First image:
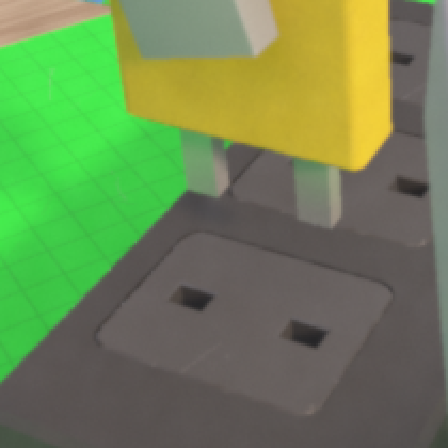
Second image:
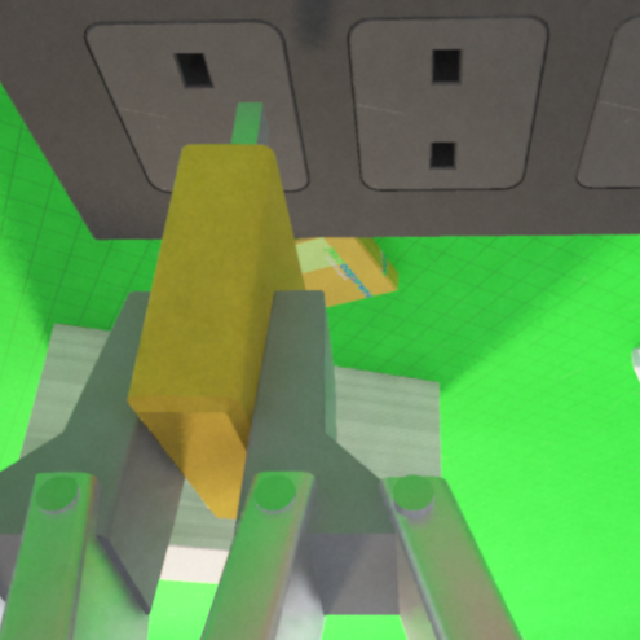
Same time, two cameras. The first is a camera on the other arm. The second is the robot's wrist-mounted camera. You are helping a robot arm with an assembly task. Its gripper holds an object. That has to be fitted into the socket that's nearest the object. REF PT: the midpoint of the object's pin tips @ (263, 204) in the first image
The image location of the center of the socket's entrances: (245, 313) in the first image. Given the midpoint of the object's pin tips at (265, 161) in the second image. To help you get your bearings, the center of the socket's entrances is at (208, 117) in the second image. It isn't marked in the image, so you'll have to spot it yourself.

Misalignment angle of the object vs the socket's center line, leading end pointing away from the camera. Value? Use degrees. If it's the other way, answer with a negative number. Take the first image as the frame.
1
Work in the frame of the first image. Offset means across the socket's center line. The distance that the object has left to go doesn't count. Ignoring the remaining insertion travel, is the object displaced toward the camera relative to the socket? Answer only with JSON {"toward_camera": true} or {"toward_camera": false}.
{"toward_camera": false}
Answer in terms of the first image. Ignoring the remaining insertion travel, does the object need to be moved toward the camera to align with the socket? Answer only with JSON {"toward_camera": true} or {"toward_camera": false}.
{"toward_camera": true}
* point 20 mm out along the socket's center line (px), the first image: (237, 219)
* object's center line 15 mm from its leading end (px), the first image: (256, 132)
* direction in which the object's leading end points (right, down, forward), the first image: [0.06, 0.86, 0.51]
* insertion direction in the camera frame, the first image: [0.05, 0.86, 0.50]
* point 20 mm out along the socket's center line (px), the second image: (194, 199)
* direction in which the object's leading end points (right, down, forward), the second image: [0.02, -0.87, 0.49]
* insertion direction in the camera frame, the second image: [0.01, -0.87, 0.49]
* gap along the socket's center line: 13.7 mm
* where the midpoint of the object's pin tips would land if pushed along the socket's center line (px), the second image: (272, 106)
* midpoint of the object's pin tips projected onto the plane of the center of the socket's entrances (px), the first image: (267, 266)
